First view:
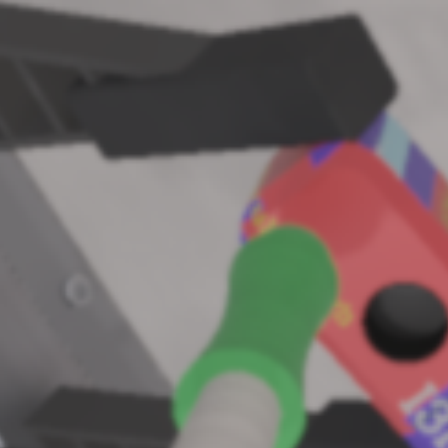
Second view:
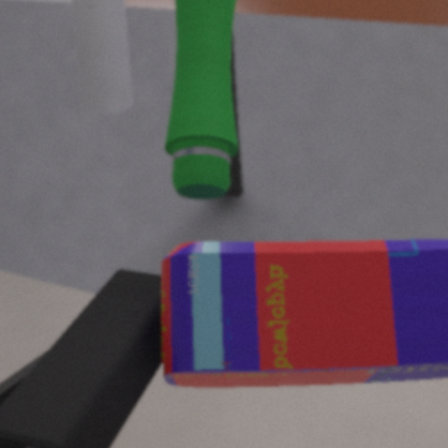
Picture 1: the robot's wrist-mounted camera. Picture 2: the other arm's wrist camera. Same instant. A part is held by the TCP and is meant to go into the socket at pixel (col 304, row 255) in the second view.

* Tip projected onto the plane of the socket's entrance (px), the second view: [201, 252]
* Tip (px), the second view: [201, 192]
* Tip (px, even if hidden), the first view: [292, 259]
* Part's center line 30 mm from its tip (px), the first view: [243, 397]
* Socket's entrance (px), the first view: [405, 323]
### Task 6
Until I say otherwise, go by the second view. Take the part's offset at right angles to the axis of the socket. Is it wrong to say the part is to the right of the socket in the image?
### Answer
Yes
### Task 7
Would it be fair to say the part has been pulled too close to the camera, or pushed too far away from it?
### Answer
pulled
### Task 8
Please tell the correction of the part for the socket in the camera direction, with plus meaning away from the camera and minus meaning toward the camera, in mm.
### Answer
+2 mm
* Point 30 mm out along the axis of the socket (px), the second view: [297, 48]
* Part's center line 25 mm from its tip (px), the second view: [204, 21]
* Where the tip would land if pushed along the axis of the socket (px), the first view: [302, 230]
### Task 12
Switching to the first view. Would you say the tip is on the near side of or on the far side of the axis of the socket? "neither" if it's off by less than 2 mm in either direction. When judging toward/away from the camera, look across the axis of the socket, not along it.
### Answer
Near side
